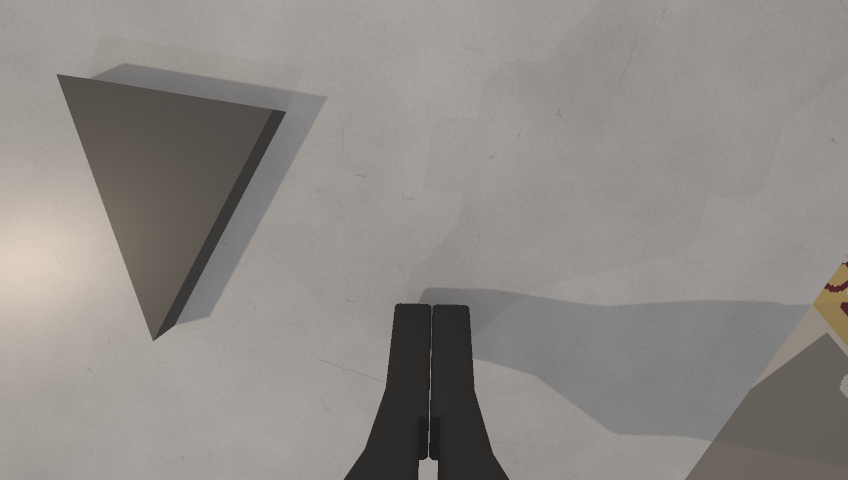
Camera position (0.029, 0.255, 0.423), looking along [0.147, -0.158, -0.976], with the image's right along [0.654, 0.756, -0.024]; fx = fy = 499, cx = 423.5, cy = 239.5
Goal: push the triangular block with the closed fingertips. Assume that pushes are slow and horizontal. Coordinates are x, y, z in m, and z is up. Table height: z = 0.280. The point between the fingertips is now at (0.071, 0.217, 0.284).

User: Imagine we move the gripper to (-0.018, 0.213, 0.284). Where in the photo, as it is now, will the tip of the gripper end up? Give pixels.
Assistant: (205, 100)

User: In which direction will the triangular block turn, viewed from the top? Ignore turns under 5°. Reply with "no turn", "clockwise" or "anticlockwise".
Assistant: anticlockwise
